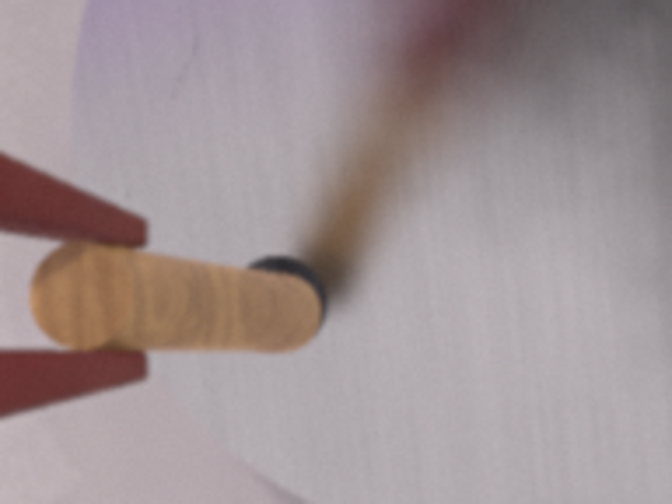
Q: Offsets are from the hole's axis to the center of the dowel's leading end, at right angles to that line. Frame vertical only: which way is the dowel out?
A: Toward the top
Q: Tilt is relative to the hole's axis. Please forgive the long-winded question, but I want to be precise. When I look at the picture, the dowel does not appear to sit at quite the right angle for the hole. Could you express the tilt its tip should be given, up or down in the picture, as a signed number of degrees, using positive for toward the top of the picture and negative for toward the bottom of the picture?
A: +15°
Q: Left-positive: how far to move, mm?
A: 3.2 mm
